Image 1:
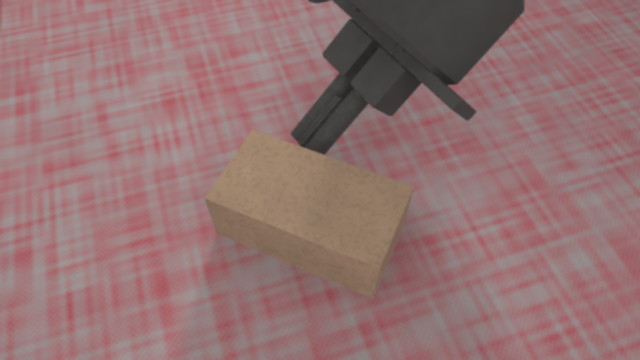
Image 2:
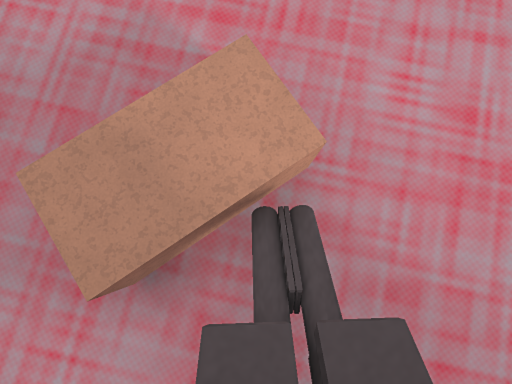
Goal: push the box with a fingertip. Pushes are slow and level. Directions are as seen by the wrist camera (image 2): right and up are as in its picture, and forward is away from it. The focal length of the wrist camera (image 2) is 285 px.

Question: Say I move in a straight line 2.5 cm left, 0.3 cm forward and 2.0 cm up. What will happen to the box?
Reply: It slides, and turns counterclockwise by about 10° (seen from above).

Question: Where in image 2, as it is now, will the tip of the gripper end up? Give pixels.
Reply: [212, 160]

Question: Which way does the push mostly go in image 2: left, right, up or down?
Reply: left
